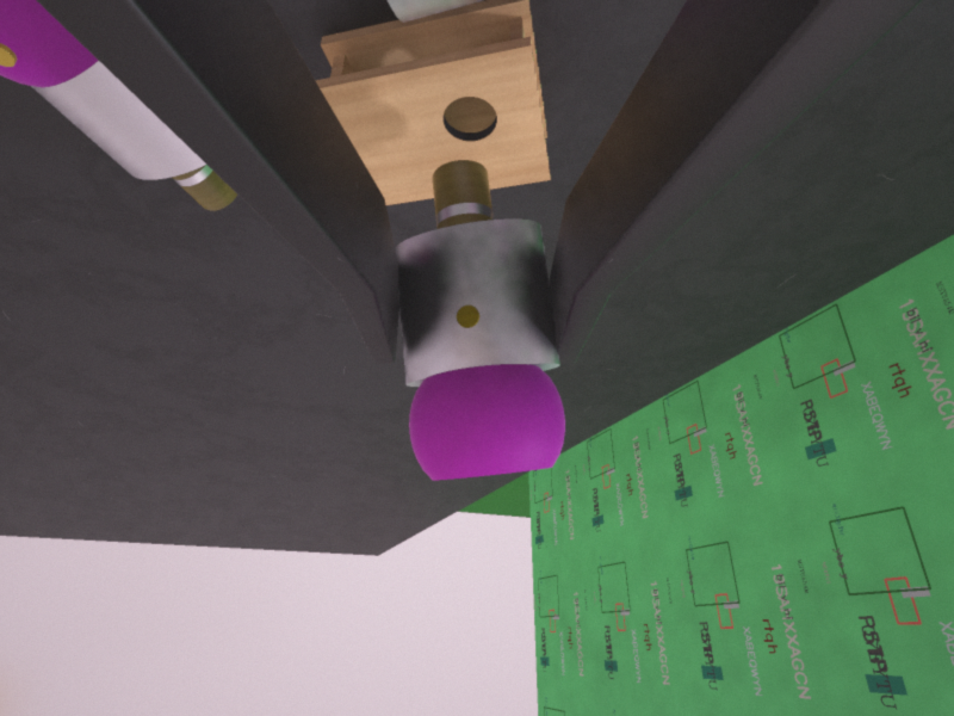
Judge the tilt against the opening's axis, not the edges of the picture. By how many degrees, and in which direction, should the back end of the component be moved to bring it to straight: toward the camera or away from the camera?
16°, toward the camera

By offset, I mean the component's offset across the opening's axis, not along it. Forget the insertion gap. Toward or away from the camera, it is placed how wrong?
Too far away from the camera

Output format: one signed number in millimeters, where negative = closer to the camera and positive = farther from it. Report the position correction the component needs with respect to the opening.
-1.3

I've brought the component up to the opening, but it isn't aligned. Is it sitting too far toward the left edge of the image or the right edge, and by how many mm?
The left edge, 2.3 mm

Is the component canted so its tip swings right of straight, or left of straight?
Left

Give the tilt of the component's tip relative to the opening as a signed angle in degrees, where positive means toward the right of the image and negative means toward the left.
-7°
